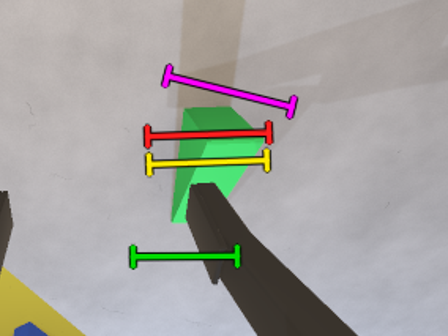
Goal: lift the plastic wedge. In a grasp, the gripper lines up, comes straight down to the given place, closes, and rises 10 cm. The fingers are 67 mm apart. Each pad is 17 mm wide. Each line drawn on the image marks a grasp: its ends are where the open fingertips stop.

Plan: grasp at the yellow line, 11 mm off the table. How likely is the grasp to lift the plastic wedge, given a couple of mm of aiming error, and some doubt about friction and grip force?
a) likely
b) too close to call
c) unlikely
a
